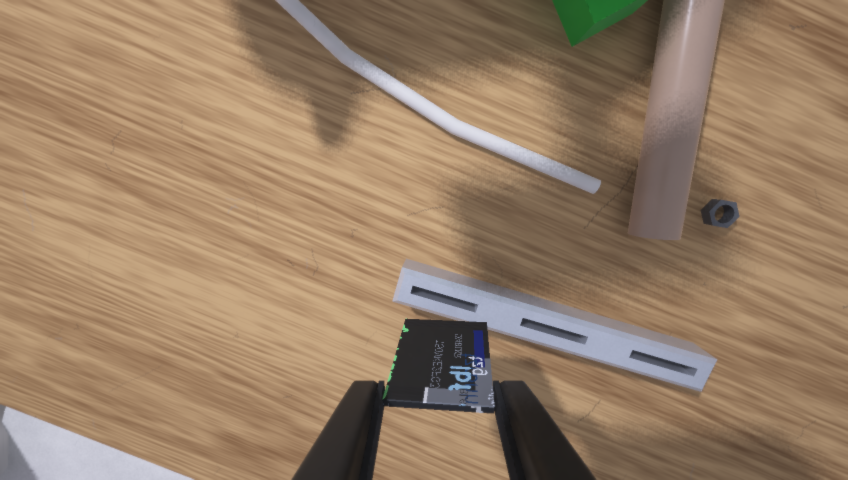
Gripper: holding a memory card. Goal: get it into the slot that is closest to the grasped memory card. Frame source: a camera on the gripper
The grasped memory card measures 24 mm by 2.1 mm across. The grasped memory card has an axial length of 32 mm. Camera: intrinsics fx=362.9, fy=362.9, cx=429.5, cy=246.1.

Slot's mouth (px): (444,299)
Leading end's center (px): (445,323)
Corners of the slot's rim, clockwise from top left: (412,285), (478,304), (475,312), (410,293)
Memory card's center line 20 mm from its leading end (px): (441,368)
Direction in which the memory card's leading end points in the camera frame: [0.09, -0.37, 0.93]
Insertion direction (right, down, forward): [0.05, -0.20, 0.98]
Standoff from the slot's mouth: 26.2 mm
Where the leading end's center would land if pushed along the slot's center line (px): (446,294)
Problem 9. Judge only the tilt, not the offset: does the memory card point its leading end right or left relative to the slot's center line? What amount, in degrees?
2.4 degrees right
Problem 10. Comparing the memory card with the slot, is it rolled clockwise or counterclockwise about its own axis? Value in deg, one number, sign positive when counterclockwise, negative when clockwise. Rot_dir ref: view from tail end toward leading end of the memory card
16.0
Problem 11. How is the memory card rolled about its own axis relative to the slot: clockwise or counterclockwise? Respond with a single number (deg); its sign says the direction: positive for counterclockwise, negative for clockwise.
16.0
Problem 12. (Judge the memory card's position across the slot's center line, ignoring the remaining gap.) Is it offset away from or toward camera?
Toward
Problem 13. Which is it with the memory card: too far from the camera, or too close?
Too close to the camera, 1.9 mm.
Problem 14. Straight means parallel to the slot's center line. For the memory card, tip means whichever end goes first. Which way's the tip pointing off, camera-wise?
Toward the camera.
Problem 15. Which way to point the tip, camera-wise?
Away from the camera.
